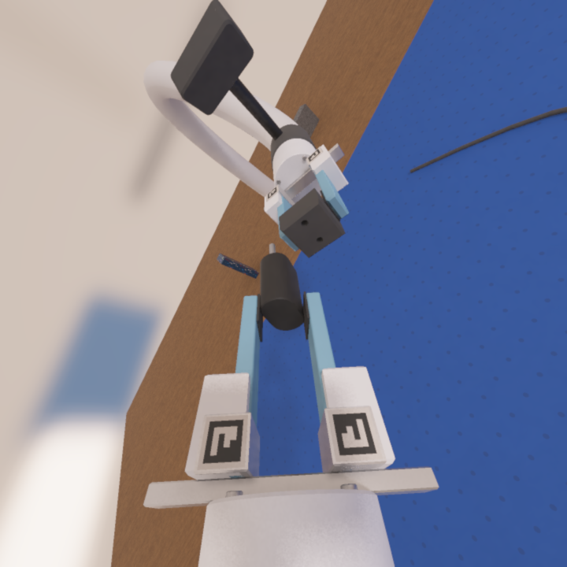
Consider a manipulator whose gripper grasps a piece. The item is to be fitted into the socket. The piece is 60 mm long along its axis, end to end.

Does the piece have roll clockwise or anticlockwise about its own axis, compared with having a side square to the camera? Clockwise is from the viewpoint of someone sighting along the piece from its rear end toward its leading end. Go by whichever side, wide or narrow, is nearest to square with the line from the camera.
Anticlockwise
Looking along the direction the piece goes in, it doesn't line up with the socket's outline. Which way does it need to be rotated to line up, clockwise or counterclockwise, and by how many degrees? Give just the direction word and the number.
counterclockwise 14
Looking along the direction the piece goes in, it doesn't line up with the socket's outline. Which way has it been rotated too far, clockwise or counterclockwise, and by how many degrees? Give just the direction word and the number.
clockwise 14
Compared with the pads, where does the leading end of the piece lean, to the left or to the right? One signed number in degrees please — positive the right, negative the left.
-1
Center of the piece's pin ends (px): (277, 254)
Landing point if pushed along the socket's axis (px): (277, 253)
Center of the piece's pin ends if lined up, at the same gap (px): (312, 232)
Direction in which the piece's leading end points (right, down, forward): [-0.07, -0.69, 0.72]
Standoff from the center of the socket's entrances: 0.05 cm
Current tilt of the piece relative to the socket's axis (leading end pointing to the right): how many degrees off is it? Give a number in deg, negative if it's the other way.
-1
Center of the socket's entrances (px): (312, 231)
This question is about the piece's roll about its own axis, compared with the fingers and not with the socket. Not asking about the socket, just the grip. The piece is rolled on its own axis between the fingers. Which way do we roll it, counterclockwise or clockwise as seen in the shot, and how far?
Clockwise, 25°
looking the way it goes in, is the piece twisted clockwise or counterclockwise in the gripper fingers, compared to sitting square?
counterclockwise
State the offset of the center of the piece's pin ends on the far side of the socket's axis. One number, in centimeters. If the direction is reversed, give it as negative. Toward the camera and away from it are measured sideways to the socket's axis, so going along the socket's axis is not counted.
1.42
